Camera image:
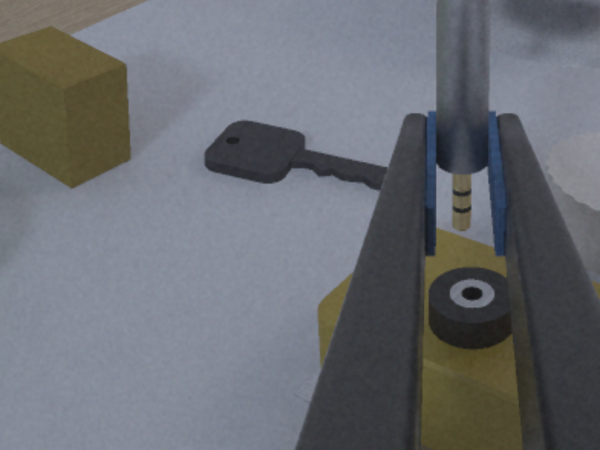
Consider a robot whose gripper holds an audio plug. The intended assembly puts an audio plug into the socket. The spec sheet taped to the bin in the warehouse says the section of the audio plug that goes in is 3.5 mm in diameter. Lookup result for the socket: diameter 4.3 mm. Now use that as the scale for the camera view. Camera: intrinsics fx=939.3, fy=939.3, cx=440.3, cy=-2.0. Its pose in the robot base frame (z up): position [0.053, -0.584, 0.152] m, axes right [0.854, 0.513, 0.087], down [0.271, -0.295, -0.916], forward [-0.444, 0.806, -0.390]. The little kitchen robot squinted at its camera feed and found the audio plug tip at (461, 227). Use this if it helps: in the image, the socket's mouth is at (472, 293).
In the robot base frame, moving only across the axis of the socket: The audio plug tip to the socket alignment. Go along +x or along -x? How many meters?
0.0008 m +x

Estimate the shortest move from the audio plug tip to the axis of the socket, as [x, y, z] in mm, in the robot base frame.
[0.8, 2.9, 0.1]

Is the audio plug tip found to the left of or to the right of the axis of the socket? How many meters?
0.0022 m left

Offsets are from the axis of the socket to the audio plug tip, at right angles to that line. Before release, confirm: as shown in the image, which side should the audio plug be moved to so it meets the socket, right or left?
Right

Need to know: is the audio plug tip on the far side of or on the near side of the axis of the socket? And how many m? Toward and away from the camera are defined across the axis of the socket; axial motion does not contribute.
0.0022 m to the near side

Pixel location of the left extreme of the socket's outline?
(461, 293)

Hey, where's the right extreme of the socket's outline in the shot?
(483, 293)

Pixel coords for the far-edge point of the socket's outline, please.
(472, 286)

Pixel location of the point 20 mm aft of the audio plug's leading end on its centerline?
(462, 131)

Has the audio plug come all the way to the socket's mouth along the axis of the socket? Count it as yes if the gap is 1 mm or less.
No

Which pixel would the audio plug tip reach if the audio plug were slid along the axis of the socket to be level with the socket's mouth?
(460, 300)

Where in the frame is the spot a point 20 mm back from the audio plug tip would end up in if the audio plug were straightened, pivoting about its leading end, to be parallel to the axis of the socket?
(462, 131)

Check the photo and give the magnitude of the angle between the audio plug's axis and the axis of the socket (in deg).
0
